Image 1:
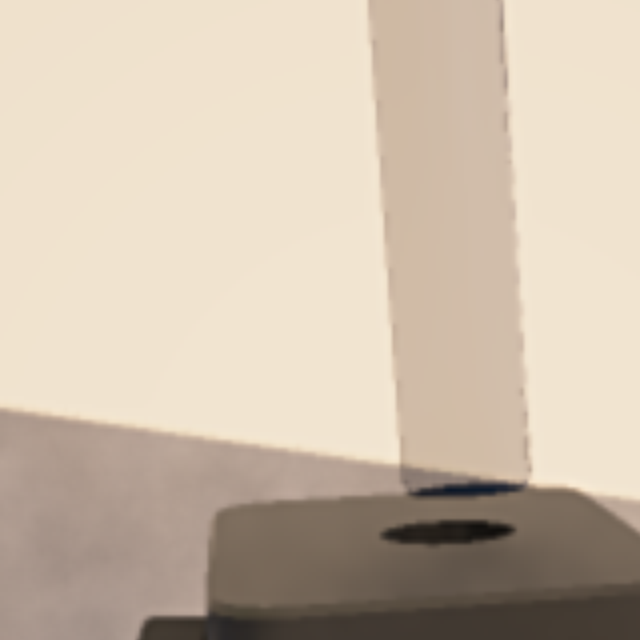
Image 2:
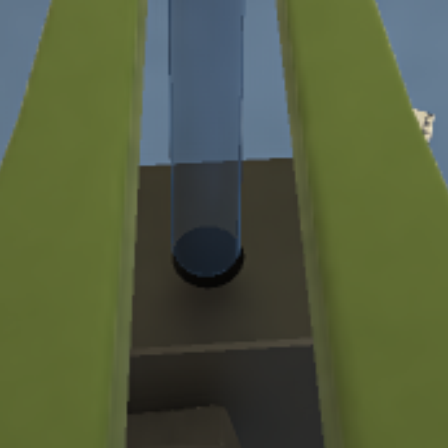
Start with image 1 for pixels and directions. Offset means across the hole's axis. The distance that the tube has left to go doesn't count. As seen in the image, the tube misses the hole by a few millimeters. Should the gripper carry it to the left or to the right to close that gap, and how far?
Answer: To the left, 1.7 mm
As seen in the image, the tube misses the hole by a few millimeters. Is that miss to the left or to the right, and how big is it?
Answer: To the right, 1.7 mm
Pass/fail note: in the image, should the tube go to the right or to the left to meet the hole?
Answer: To the left
